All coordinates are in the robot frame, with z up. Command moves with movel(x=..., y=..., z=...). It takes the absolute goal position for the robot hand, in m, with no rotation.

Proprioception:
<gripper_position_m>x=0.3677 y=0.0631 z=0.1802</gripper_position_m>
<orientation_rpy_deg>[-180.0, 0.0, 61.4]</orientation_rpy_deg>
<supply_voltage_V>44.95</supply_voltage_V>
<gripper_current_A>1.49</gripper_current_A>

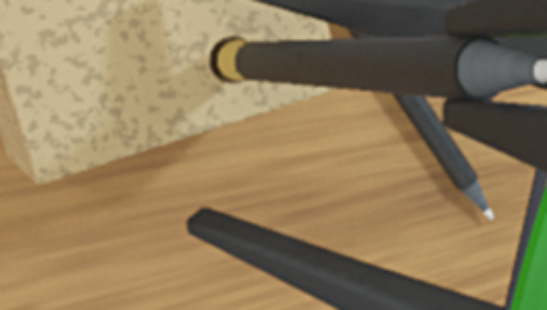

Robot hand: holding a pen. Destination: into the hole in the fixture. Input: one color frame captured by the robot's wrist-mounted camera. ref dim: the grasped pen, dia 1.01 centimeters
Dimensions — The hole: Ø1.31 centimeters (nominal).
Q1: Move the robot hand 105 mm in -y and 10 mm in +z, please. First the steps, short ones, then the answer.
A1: Now at x=0.3677 y=0.0631 z=0.1802
Move by x=0.0000 y=-0.1050 z=0.0100
x: 0.3677 + 0.0000 = 0.3677
y: 0.0631 - 0.1050 = -0.0419
z: 0.1802 + 0.0100 = 0.1902
Answer: movel(x=0.3677, y=-0.0419, z=0.1902)
